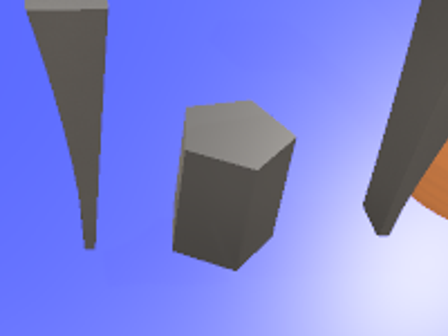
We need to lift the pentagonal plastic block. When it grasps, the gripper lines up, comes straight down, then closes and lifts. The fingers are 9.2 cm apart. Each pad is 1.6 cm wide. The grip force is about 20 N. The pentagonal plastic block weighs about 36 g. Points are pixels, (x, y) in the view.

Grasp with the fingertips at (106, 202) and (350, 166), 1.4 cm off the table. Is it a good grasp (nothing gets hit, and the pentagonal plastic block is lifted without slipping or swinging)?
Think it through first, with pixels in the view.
Way in: clear.
The fingers overlap it by 3.1 cm from their tips.
Width at the pads: 3.2 cm
Once gripped, the pads press on it about 20° from head-on.
Weight: about 36 g
Center of mass: (225, 184), 1.1 cm horizontally from the middle of where it's gripped
The pads can hold that.
Answer: Yes
